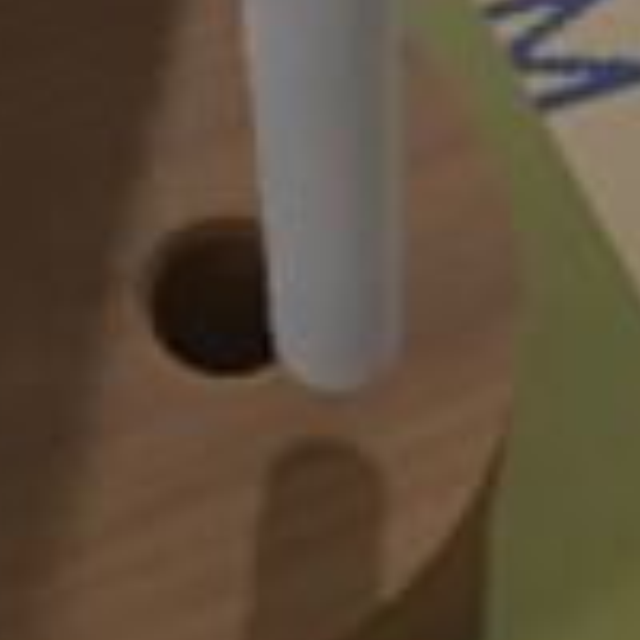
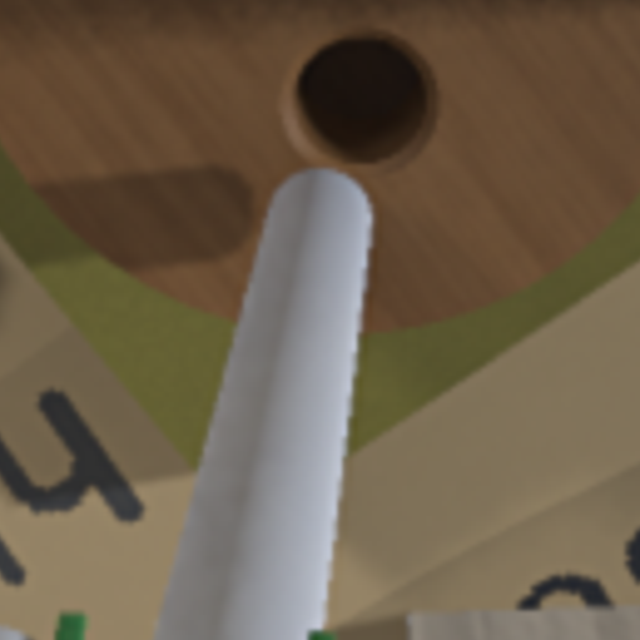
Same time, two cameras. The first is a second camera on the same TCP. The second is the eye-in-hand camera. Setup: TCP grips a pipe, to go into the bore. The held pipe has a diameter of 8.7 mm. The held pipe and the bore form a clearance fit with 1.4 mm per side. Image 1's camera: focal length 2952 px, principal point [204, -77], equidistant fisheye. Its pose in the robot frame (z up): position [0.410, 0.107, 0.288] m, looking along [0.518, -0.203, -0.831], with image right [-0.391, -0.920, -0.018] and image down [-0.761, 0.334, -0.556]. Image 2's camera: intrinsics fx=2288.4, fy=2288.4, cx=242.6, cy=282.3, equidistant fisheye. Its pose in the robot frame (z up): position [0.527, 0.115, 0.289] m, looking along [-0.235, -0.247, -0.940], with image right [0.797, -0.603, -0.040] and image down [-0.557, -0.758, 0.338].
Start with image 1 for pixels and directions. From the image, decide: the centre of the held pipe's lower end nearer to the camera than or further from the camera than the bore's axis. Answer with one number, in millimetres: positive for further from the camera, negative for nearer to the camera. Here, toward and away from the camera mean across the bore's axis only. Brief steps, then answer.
Image 1: tip at [337, 332], bore at [228, 299]
Image 2: tip at [319, 218], bore at [360, 104]
Let g be the gap along the axis, d the offset away from image 1's camera, and s the offset to the right in image 1
s ≈ 7.7 mm
In image 1 it looks -2.5 mm out along the axis: 0.45 g + 0.89 d - 0.04 s = -2.5
In image 2 it looks -3.7 mm across the axis (right is positive): 0.98 d + 0.18 s = -3.7
Solving: g = 5.4 mm, d = -5.2 mm
Final answer: -5.2
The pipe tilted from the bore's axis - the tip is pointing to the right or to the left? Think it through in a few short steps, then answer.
Tip at [337, 332]
30 mm back along its center line: [328, 132]
If it were straight, that would be at [347, 115]
The difference has a component of 19.6 px to the left
At about 16.63 px/mm, that's 19.6 / 16.63 = 1.2 mm
Its rear end leans asin(1.2 / 30) = 2° that way, so its tip points to the right
Final answer: Right
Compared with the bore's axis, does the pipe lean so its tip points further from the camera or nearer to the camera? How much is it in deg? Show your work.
If it were straight, the pipe would be seen about 26° from end-on
It's seen about 24° from end-on
Its rear end leans 26 - 24 = 2° nearer to the camera, so its tip points further from the camera
Final answer: 2° further
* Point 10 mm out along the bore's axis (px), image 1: [226, 234]
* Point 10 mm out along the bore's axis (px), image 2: [361, 136]
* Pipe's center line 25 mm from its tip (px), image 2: [301, 313]
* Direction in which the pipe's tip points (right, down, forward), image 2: [0.09, -0.31, 0.95]
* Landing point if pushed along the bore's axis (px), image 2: [320, 199]
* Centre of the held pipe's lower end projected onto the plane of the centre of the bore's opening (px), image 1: [335, 365]
